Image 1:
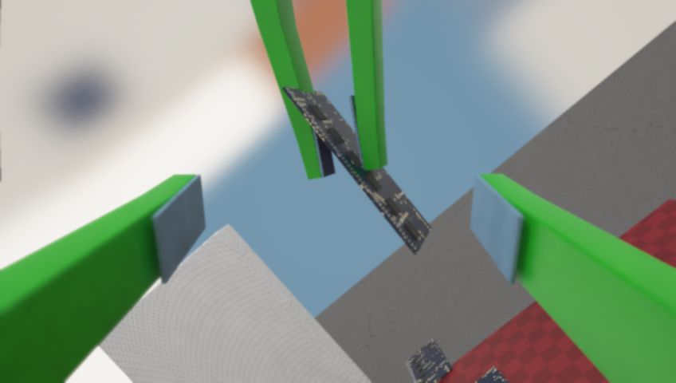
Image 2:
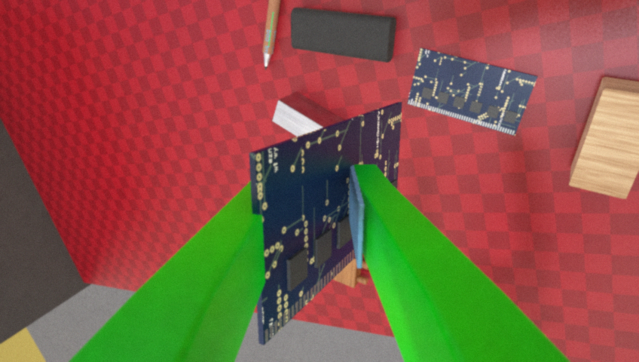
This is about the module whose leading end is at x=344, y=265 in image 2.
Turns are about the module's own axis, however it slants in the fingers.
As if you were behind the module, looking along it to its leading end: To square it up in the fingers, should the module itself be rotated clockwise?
No

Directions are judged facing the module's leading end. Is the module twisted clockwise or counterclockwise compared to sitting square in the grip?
Counterclockwise
